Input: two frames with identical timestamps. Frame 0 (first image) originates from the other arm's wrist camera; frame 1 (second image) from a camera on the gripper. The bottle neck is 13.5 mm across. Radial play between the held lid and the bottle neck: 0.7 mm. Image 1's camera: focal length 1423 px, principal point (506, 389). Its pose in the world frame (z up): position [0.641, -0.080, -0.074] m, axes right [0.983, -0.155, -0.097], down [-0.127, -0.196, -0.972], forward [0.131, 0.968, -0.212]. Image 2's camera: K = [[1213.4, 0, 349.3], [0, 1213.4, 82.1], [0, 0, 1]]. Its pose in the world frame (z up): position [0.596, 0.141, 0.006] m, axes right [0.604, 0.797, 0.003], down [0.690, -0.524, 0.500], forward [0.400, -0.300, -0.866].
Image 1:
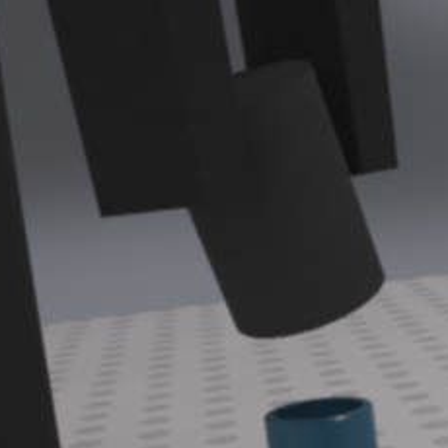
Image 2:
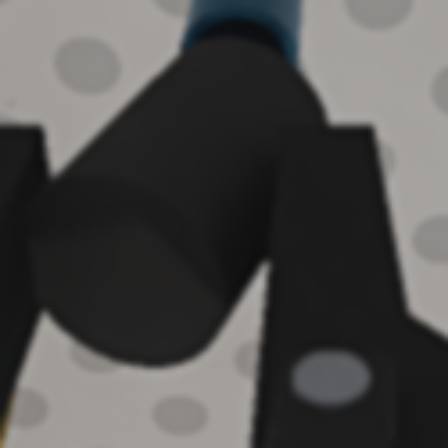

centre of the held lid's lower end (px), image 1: (311, 301)
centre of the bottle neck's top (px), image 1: (318, 408)
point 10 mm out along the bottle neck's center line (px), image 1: (308, 328)
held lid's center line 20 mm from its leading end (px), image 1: (253, 148)
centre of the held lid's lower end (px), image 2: (242, 123)
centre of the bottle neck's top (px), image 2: (238, 61)
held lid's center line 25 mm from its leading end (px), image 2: (130, 261)
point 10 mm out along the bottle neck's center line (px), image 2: (231, 107)
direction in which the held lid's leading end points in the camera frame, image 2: [0.30, -0.44, 0.85]
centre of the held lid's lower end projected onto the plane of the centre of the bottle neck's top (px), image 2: (251, 60)
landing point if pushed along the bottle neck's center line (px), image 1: (324, 406)
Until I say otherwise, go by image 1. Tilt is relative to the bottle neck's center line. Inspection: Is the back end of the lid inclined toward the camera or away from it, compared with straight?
The back end is inclined 12.7° toward the camera.
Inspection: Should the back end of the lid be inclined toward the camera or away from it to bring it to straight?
The back end should be inclined 12.7° away from the camera.
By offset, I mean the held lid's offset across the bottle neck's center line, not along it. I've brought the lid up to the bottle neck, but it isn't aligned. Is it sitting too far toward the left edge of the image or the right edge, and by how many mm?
The right edge, 1 mm
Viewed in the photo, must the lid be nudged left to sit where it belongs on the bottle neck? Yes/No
Yes
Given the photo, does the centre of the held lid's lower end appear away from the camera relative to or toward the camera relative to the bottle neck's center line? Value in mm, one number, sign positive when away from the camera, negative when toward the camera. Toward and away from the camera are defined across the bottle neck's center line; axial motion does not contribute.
1
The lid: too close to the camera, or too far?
Too far
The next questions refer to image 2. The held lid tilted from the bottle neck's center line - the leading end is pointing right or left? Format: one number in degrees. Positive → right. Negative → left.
17.9
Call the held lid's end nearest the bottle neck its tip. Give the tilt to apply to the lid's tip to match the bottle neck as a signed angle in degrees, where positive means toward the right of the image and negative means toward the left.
-17.9°
